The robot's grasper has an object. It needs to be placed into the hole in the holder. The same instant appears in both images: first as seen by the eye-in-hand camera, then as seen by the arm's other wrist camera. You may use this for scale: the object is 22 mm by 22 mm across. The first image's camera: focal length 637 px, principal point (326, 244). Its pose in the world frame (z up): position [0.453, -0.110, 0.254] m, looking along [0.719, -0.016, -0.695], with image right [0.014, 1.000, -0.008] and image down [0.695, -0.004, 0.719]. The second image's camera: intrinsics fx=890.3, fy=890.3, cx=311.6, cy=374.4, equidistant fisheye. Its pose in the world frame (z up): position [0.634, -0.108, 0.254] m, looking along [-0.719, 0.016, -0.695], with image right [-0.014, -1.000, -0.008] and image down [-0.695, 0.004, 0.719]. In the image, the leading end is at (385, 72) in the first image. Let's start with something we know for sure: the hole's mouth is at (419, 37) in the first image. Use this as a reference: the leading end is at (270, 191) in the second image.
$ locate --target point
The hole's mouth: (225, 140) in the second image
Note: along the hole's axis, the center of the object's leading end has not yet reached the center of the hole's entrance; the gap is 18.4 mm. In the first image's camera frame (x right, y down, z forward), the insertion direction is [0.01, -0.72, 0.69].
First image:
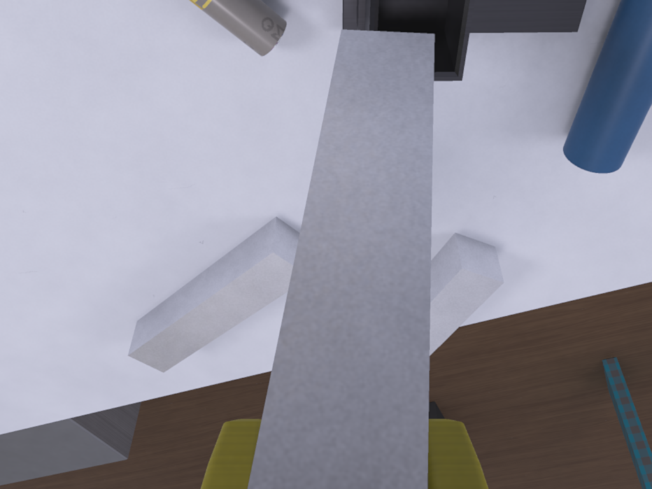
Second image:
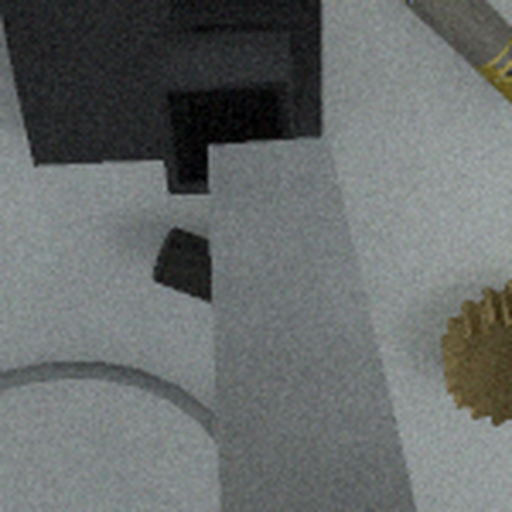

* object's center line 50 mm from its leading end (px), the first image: (370, 213)

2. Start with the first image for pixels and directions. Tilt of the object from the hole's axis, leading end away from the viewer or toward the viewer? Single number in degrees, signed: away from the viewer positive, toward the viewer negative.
-1

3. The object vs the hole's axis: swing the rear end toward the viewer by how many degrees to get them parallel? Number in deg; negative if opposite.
1
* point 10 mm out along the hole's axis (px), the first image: (422, 56)
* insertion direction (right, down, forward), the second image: [0.01, -0.72, 0.69]
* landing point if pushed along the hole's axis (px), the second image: (274, 141)

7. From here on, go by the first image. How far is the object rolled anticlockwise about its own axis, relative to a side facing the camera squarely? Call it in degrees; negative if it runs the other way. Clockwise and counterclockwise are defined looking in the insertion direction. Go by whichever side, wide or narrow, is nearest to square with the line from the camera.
2
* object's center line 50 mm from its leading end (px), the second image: (293, 370)
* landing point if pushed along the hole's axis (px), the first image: (381, 35)
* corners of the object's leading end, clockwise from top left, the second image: (208, 145), (327, 137), (327, 233), (217, 242)

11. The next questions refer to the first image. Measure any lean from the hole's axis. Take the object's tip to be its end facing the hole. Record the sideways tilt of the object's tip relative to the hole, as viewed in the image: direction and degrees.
Right, 7°

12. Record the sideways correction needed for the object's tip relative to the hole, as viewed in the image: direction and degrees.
Left, 7°
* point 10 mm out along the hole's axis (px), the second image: (221, 166)

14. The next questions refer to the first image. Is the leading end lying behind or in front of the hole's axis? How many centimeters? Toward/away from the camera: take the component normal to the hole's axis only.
in front, 0.26 cm

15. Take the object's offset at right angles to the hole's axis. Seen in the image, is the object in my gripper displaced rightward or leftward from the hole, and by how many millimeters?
Leftward, 9.9 mm

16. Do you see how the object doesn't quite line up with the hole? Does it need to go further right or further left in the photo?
It needs to go further right.

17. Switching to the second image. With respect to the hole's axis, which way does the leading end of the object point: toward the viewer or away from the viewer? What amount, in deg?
away, 3 degrees

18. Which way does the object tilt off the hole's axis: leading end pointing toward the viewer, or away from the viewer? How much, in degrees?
away, 3 degrees
